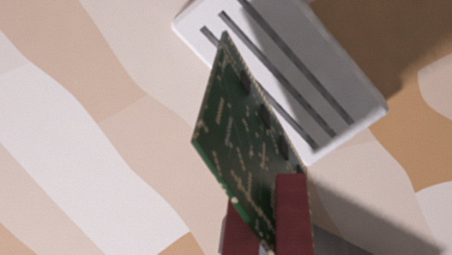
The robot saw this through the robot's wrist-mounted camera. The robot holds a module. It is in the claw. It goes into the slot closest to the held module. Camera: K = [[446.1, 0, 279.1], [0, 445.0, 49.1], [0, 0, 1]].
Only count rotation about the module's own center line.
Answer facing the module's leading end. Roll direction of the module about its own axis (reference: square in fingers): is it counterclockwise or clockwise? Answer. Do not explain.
Clockwise

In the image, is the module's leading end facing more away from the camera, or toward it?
Away

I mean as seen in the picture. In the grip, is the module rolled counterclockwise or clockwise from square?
Counterclockwise

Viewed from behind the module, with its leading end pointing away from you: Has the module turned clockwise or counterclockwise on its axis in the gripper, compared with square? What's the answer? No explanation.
Counterclockwise
